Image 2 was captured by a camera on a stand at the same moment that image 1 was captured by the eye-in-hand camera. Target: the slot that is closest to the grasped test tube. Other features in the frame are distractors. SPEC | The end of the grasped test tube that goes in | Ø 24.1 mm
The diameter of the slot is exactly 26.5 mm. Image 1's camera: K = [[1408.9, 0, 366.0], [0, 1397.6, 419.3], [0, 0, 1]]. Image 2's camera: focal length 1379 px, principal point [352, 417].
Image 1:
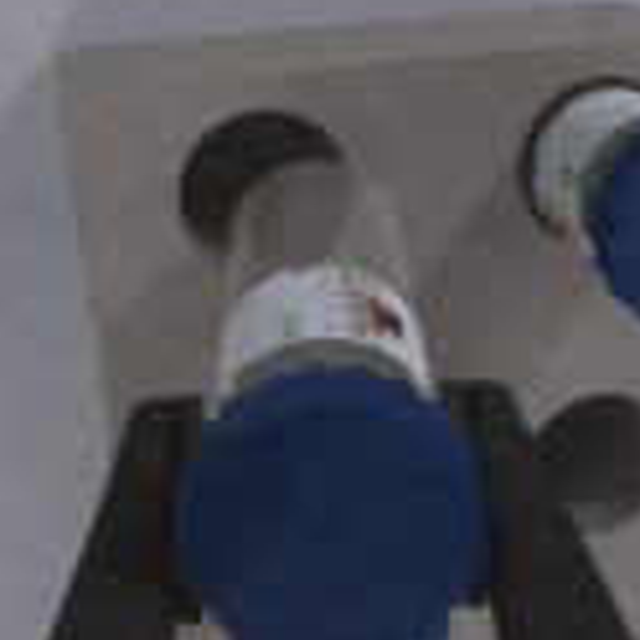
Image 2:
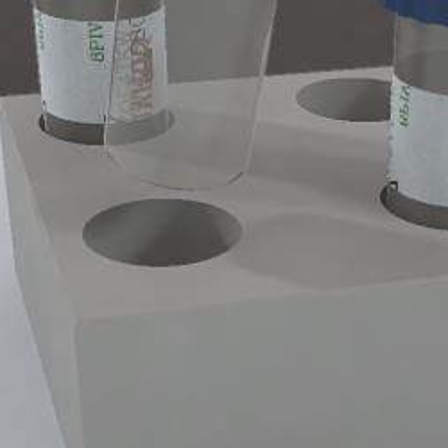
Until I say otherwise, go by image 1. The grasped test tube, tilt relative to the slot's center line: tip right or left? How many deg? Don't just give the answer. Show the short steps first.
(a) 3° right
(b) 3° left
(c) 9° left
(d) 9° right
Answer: Tip at [314, 237]
50 mm back along its center line: [324, 403]
If it were straight, that would be at [393, 350]
The difference has a component of 67.7 px left
At about 8.76 px/mm, that's 67.7 / 8.76 = 7.7 mm
Its tail end leans asin(7.7 / 50) = 9° that way, so its tip points right
Answer: d
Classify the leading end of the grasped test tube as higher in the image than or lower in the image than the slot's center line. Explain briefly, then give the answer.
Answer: Tip at [314, 237], slot at [266, 198]
Gap along the axis ≈ 11.0 mm
Pushed straight in, it lands at [301, 219]
Its miss has a component of 23.0 px toward the bottom of the picture
Scale that way ≈ 6.51 px/mm
Offset = 23.0 / 6.51 = 3.5 mm
Answer: lower
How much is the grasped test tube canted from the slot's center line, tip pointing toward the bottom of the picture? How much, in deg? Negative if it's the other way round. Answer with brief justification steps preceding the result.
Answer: Tip at [314, 237]
50 mm back along its center line: [324, 403]
If it were straight, that would be at [393, 350]
The difference has a component of 51.0 px toward the bottom of the picture
At about 8.29 px/mm, that's 51.0 / 8.29 = 6.2 mm
Its tail end leans asin(6.2 / 50) = 7° that way, so its tip points toward the top of the picture
Answer: -7
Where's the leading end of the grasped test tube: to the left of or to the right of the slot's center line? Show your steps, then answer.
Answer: Tip at [314, 237], slot at [266, 198]
Gap along the axis ≈ 11.0 mm
Pushed straight in, it lands at [301, 219]
Its miss has a component of 34.9 px right
Scale that way ≈ 6.61 px/mm
Offset = 34.9 / 6.61 = 5.3 mm
Answer: right
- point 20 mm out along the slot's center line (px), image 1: [287, 231]
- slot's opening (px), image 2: [162, 231]
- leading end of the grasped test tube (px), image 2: [176, 155]
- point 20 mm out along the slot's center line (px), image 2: [157, 115]
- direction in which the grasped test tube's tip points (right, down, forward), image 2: [-0.19, 0.76, 0.63]
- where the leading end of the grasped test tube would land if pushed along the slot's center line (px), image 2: [178, 216]
